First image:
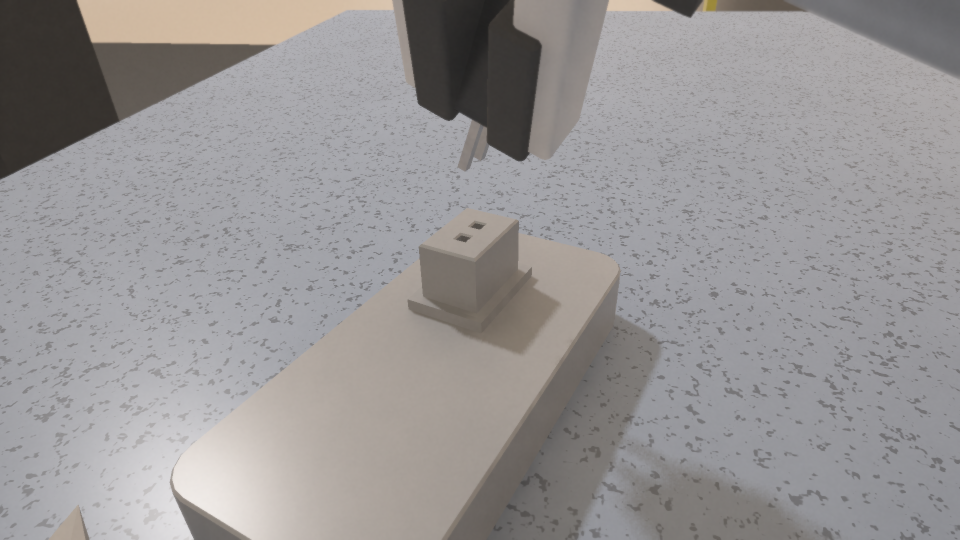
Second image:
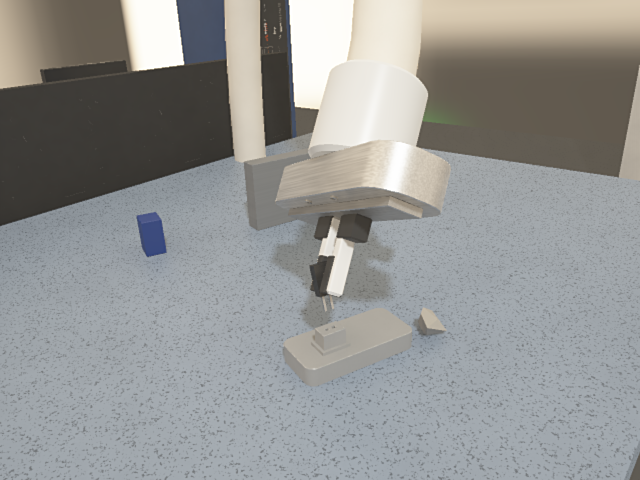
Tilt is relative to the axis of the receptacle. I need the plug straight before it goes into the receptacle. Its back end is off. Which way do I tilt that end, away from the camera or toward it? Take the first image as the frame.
Away from the camera.
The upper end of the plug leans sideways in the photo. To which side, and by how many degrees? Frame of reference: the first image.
Right, 17°
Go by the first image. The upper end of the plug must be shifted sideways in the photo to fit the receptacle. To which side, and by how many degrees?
Left, 17°
